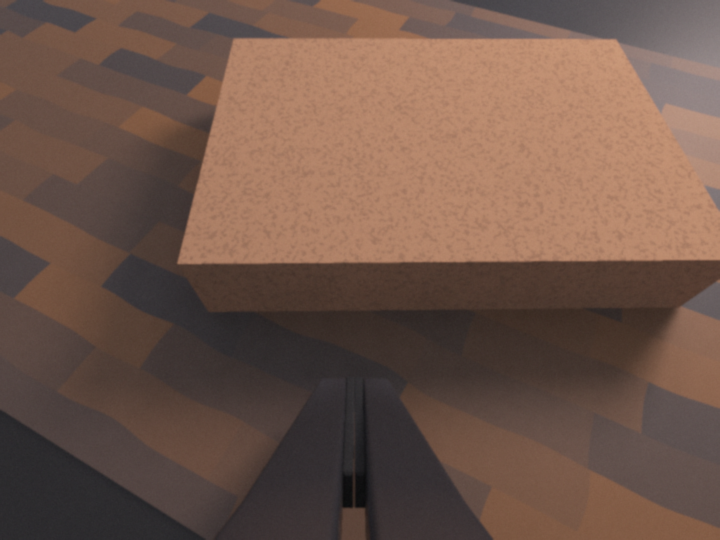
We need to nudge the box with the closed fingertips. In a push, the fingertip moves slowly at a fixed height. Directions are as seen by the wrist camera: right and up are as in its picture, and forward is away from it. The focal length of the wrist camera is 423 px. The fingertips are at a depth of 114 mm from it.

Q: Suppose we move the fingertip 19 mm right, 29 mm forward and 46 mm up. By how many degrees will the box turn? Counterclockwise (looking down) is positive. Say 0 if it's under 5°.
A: 0
